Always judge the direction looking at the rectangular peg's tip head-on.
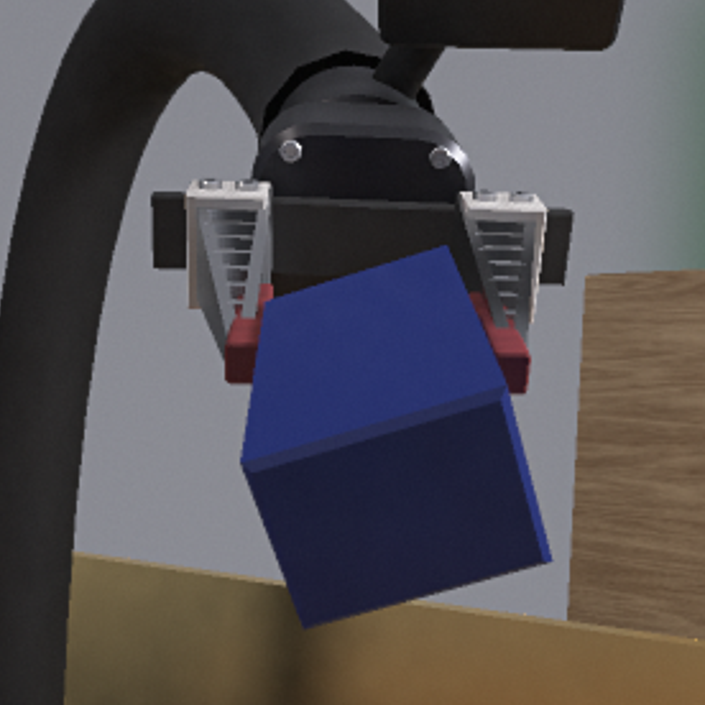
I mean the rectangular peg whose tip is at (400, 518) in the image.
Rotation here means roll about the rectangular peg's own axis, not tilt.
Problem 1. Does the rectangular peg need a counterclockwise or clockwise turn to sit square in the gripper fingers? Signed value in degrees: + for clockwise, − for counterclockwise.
20
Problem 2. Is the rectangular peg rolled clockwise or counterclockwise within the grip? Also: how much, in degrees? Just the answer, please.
counterclockwise, 20 degrees
